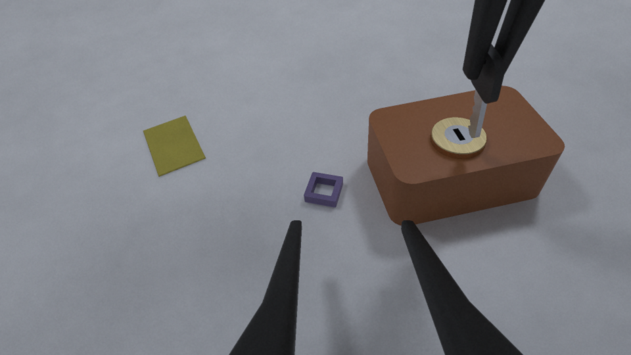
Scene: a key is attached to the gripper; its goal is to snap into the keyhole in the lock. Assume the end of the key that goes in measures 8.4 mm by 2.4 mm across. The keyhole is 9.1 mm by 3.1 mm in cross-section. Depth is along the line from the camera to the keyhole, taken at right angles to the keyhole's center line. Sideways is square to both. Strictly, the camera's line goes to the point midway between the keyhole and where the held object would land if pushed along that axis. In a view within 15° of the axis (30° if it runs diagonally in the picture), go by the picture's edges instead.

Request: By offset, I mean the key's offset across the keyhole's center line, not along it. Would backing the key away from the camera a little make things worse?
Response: No
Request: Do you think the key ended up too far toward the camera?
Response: Yes
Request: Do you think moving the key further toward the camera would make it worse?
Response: Yes
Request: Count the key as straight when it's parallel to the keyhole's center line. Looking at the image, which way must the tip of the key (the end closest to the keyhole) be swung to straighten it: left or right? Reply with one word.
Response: left
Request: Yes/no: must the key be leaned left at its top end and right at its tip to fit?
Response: no
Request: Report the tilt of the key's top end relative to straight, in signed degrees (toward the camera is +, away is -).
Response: +6°
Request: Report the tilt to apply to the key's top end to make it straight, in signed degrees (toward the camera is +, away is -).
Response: -6°
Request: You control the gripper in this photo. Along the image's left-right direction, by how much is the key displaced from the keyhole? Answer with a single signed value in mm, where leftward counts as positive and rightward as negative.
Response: -6 mm
